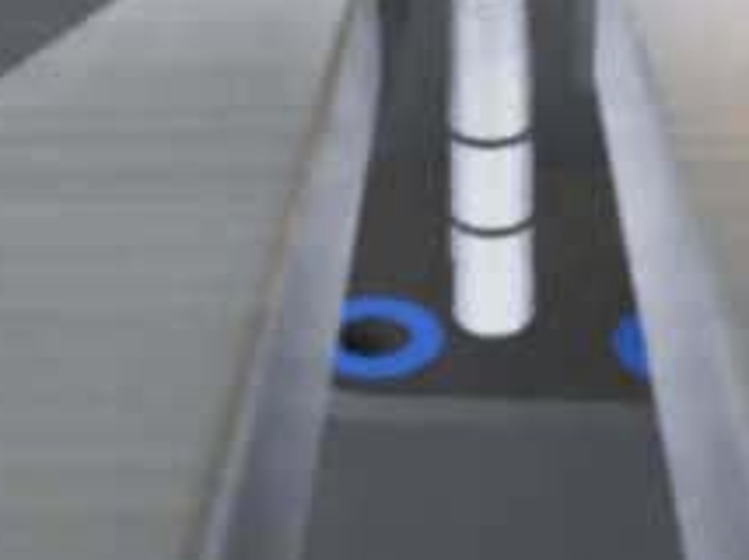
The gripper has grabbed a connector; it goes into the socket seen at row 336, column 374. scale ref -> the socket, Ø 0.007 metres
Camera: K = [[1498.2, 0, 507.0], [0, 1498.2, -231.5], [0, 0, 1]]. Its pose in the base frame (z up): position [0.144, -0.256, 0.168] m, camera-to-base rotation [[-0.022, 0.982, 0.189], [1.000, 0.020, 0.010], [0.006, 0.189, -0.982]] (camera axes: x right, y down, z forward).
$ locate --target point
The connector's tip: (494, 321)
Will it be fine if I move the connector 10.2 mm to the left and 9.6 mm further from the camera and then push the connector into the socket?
Not yet. Swing the connector's back end 3° to the right, pivoting on its leading end. Then make that move, and push it straight in.
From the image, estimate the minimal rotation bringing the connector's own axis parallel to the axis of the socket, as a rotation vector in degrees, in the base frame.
[0, 0, -3]
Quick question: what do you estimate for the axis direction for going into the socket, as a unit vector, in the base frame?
[1.00, -0.02, 0.00]
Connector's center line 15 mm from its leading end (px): (491, 150)
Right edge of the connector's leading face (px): (521, 320)
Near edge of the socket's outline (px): (371, 358)
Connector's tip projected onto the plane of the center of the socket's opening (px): (491, 403)
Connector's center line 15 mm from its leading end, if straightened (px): (501, 150)
